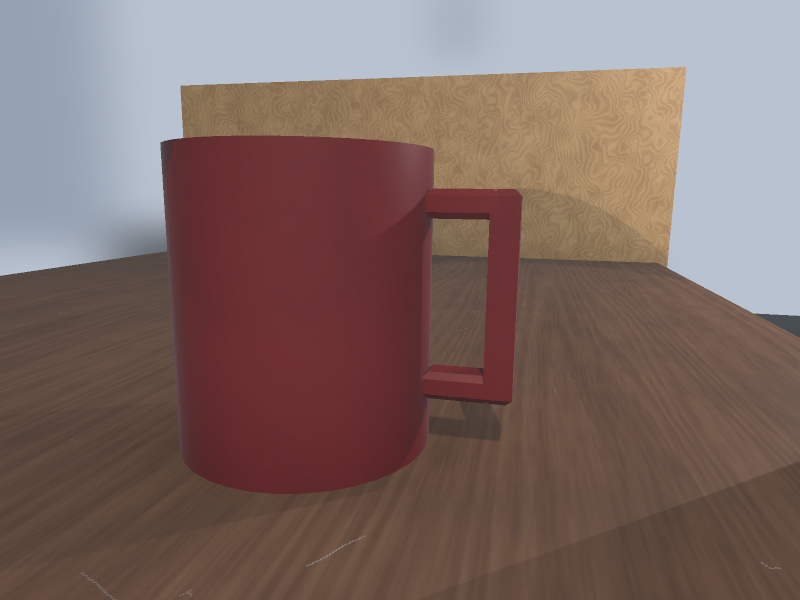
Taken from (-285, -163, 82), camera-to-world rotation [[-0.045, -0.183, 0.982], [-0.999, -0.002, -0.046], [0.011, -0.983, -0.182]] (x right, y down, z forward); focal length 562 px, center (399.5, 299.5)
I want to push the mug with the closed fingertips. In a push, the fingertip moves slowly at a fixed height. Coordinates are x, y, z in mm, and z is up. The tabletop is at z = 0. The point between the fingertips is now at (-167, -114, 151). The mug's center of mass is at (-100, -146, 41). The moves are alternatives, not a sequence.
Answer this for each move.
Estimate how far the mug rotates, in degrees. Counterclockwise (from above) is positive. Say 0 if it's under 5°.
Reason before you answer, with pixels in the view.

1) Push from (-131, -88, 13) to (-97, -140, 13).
Center of mass: (322, 319)
Path: (111, 439) to (308, 395)
Looking along the push, its line passes 6 mm left of the center of mass.
Pushing on the left turns it clockwise.
Answer: -6

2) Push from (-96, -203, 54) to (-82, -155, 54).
Center of mass: (322, 319)
Path: (491, 280) to (350, 274)
Looking along the push, its line passes 19 mm right of the center of mass.
Pushing on the right turns it counterclockwise.
Answer: 27

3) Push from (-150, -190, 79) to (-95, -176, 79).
Center of mass: (322, 319)
Path: (487, 208) to (411, 204)
Looking along the push, its line passes 30 mm right of the center of mass.
Pushing on the right turns it counterclockwise.
Answer: 27
